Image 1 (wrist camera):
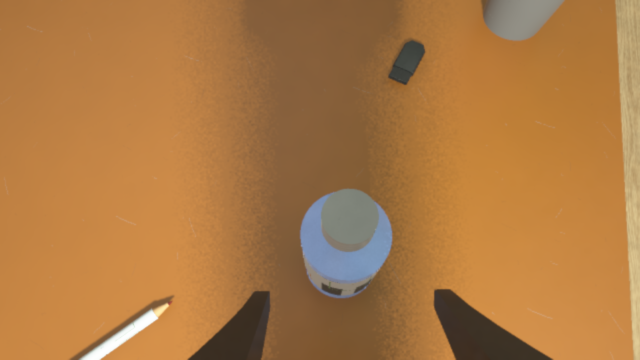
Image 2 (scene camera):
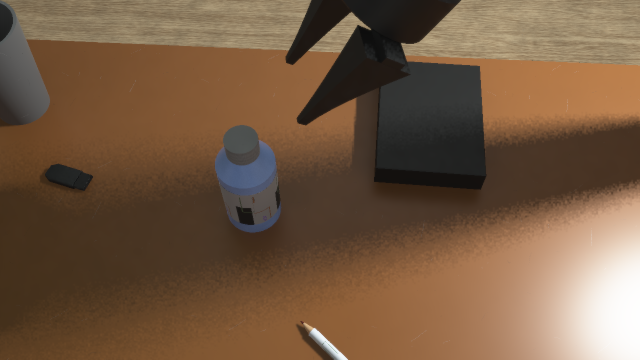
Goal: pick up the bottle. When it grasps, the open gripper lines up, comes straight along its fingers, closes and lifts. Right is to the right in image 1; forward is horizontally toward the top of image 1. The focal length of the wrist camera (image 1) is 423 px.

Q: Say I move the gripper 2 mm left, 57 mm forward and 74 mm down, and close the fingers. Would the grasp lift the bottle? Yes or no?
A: Yes

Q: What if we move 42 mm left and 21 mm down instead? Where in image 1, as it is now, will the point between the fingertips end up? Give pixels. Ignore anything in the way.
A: (235, 305)

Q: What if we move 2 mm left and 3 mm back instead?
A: (344, 306)

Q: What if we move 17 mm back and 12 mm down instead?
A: (350, 356)

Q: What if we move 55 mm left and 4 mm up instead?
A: (177, 296)

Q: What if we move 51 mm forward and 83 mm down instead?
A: (339, 221)

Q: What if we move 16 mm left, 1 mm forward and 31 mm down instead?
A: (305, 305)

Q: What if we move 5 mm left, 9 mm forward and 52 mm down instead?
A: (333, 292)
